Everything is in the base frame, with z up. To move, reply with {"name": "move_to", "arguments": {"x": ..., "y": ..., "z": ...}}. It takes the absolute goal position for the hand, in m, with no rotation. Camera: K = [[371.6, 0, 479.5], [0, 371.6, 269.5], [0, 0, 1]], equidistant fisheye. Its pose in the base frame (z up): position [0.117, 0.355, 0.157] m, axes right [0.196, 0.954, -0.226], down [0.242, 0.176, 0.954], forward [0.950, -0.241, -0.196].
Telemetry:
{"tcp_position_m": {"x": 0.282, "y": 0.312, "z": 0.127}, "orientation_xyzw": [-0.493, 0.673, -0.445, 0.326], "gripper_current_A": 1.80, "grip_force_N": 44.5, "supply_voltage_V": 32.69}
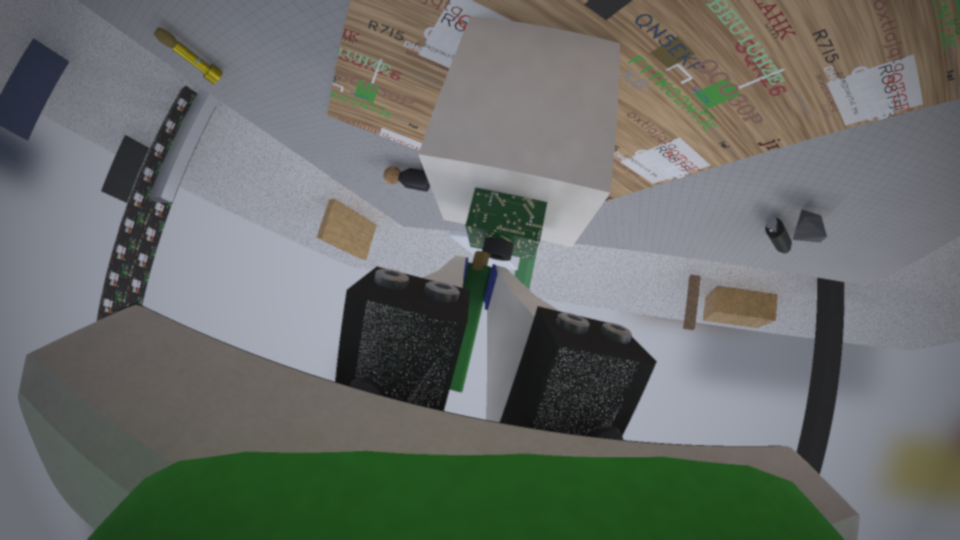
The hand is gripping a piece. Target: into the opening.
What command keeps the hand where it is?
{"name": "move_to", "arguments": {"x": 0.282, "y": 0.312, "z": 0.127}}
